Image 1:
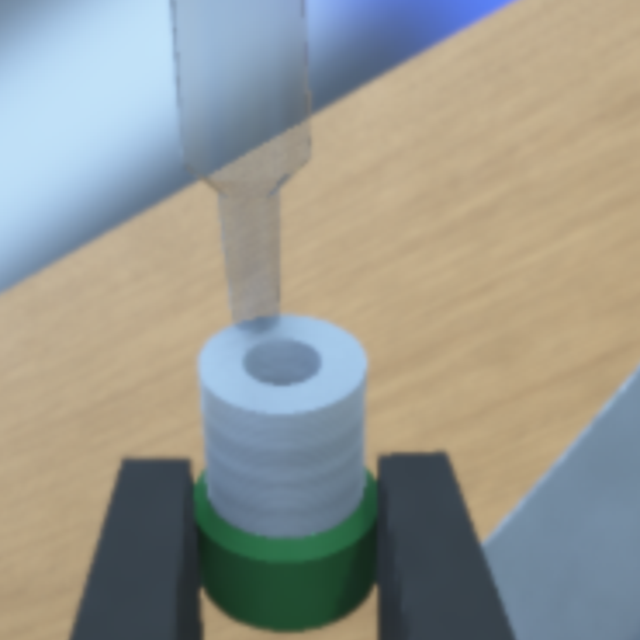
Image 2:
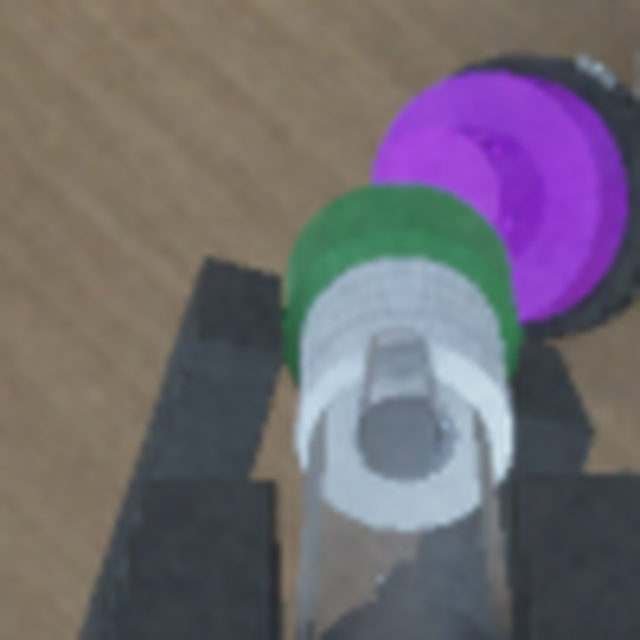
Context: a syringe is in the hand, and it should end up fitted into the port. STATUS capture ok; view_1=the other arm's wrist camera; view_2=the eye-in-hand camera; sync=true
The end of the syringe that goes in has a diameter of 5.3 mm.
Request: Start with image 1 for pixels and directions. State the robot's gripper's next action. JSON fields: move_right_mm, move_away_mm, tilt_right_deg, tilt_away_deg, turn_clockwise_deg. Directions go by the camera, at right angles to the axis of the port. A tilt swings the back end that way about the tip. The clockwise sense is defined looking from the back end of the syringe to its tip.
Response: {"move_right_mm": 2.1, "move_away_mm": -6.1, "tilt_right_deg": 2, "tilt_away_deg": -4, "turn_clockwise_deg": 0}
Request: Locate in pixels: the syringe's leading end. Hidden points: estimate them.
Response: (256, 319)
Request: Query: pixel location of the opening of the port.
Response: (282, 361)
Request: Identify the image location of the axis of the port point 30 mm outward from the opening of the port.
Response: (276, 30)
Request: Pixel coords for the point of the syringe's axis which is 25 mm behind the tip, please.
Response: (240, 51)
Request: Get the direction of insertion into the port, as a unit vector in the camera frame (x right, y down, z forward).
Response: [-0.02, 0.93, 0.37]
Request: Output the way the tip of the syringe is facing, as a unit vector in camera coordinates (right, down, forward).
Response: [0.01, 0.95, 0.31]
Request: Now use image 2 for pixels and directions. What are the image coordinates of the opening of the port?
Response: (405, 438)
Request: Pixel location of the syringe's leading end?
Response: (398, 354)
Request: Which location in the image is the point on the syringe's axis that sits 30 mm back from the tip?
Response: (402, 563)
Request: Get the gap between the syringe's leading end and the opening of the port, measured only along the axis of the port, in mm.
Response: 0.3 mm
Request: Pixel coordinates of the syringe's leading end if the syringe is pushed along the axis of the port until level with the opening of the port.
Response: (398, 352)
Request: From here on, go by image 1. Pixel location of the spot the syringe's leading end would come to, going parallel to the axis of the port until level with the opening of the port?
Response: (256, 322)
